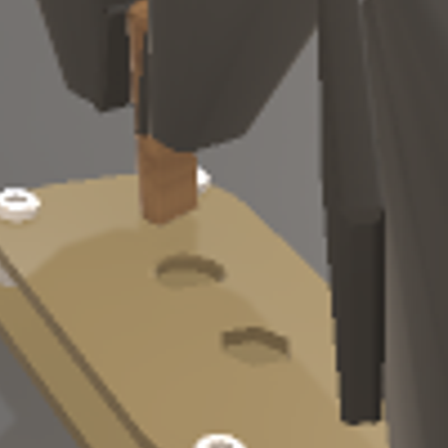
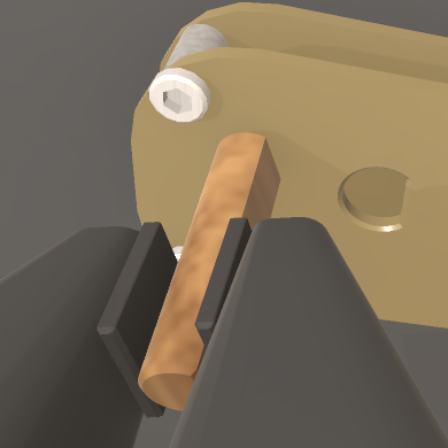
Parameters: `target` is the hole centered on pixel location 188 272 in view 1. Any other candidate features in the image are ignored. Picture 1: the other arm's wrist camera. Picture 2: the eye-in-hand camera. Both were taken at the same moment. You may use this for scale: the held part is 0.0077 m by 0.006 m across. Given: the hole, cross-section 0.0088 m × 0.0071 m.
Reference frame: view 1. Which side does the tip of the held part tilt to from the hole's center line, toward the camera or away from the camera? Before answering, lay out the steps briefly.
If it were straight, the held part would be seen about 62° from end-on
It's seen about 59° from end-on
Its back end leans 62 - 59 = 3° toward the camera, so its tip points away from the camera
Answer: away
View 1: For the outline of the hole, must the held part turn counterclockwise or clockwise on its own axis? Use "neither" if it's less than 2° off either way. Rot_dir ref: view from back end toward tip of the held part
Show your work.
Across its tip, its midline runs from (150, 222) to (188, 204)
Matched to the hole, that would run from (146, 219) to (192, 206)
So it's rolled about 16° counterclockwise
Answer: clockwise
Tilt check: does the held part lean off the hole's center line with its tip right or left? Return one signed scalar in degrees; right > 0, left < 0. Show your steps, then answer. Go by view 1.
Tip at (169, 213)
10 mm back along its center line: (165, 146)
If it were straight, that would be at (176, 145)
The difference has a component of 10.0 px left
At about 7.75 px/mm, that's 10.0 / 7.75 = 1.3 mm
Its back end leans asin(1.3 / 10) = 7° that way, so its tip points right
Answer: 7
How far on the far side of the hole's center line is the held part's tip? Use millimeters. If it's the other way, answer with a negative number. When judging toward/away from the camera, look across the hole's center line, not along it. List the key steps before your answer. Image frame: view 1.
View 1: tip at (169, 213), hole at (188, 272)
View 2: tip at (254, 155), hole at (379, 200)
Let g be the gap along the axis, d the offset away from view 1's camera, and s the offset to the right in view 1
s ≈ -3.2 mm
In view 1 it looks 7.5 mm out along the axis: 0.87 g + 0.49 d = 7.5
In view 2 it looks -14.0 mm across the axis (right is positive): -0.88 d + 0.48 s = -14.0
Solving: g = 0.6 mm, d = 14.2 mm
Answer: 14.2
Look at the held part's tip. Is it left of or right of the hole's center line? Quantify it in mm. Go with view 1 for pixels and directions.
left, 3.2 mm
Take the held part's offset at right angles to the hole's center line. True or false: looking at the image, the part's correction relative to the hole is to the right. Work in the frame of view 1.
True
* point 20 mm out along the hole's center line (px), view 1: (203, 128)
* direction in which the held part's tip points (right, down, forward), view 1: [0.03, 0.89, 0.46]
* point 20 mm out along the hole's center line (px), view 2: (361, 328)
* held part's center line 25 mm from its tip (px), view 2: (196, 348)
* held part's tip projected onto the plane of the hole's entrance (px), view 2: (255, 152)
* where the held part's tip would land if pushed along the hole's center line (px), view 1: (169, 217)
